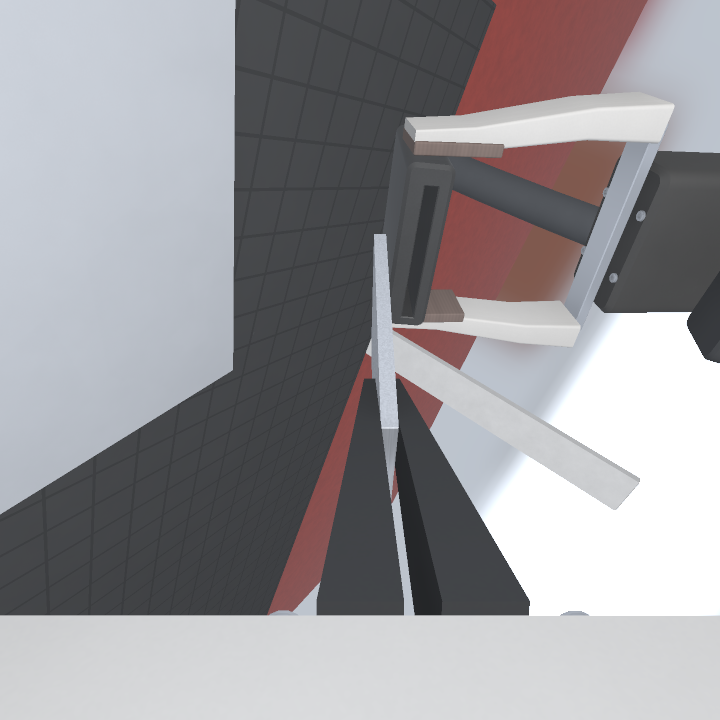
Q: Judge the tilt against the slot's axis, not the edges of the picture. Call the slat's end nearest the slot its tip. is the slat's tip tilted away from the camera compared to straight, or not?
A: no
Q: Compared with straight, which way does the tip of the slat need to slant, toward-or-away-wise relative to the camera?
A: Away from the camera
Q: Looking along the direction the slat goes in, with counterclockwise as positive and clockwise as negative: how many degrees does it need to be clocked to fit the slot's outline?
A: -6°
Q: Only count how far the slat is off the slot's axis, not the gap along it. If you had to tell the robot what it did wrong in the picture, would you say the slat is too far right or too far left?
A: I'd say it's too far left.
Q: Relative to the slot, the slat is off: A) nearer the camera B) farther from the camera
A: B
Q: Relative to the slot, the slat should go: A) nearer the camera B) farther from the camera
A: A
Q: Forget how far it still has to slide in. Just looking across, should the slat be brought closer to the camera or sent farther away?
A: closer
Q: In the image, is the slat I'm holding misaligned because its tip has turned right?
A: Yes
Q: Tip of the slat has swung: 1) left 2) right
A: 2
